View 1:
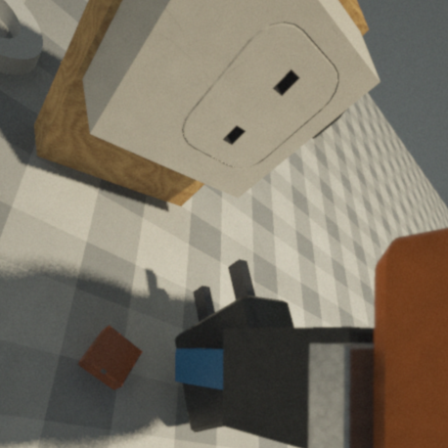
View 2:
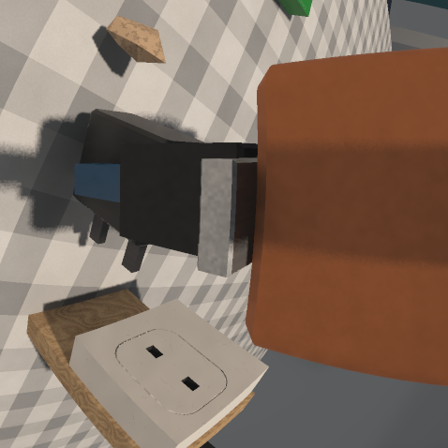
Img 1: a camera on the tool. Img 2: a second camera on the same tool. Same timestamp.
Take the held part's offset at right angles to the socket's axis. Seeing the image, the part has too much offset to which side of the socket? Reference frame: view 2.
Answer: The left

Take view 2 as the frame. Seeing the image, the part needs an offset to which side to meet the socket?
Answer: The right

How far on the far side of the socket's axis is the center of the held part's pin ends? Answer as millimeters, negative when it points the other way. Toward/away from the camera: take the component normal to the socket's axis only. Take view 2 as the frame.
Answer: 16

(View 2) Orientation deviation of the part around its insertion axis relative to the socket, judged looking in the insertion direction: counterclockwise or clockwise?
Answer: counterclockwise

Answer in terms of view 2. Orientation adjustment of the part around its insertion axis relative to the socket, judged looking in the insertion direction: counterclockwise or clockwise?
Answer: clockwise

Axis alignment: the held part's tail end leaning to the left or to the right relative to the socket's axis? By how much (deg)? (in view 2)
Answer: right, 1 degree

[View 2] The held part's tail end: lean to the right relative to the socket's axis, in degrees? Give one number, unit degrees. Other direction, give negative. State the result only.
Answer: 1
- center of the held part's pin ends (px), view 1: [218, 276]
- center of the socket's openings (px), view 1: [258, 111]
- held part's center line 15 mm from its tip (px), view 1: [226, 312]
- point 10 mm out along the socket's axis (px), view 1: [265, 137]
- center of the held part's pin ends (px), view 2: [112, 254]
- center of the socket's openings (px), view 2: [171, 367]
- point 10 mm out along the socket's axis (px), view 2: [179, 352]
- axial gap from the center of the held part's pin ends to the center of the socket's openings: 36 mm
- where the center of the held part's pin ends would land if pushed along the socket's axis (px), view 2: [96, 317]
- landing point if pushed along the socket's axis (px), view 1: [200, 196]
